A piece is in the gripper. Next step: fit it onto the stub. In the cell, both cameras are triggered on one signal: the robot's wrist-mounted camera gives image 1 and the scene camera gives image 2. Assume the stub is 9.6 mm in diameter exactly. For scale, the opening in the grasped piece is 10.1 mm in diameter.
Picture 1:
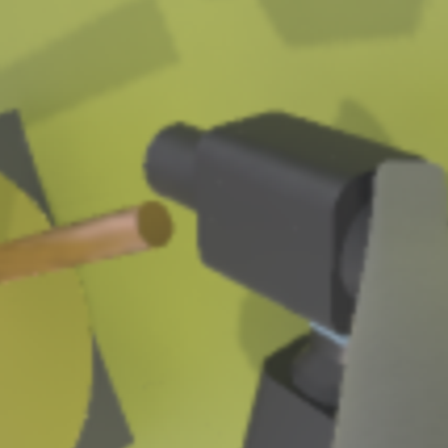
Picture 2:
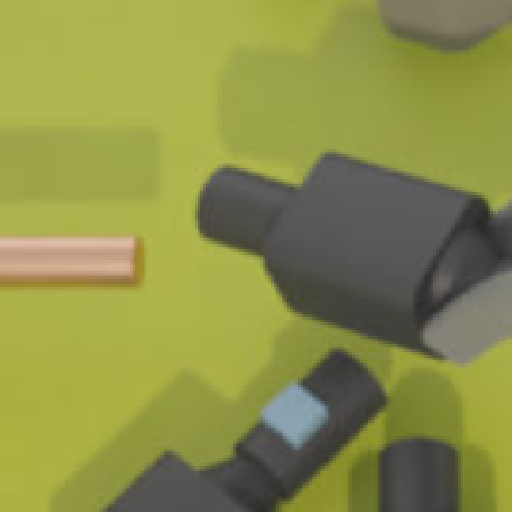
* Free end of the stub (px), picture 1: (155, 224)
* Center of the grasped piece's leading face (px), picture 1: (173, 159)
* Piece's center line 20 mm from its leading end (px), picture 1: (243, 188)
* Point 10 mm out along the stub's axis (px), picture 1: (188, 215)
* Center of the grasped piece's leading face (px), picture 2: (219, 203)
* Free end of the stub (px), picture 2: (138, 262)
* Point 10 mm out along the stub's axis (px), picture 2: (193, 262)
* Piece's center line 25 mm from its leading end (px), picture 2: (332, 238)
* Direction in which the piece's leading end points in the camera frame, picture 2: [-0.86, -0.25, 0.45]
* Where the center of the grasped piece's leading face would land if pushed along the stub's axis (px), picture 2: (144, 203)
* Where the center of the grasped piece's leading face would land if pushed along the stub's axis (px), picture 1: (128, 174)
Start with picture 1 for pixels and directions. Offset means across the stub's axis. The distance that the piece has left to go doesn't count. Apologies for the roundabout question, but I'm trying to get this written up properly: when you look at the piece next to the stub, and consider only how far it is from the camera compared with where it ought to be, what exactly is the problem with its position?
It's too close to the camera
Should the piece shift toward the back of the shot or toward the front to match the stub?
Toward the back
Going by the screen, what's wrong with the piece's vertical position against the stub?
It's high
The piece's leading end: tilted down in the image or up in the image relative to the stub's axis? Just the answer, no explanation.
Up
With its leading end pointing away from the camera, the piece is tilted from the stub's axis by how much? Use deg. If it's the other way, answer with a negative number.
9
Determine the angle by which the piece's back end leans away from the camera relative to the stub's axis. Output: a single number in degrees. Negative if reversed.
-9
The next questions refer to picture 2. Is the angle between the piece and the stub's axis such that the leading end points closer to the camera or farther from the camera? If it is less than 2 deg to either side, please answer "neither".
Farther
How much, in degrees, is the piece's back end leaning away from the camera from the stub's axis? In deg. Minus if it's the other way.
-22
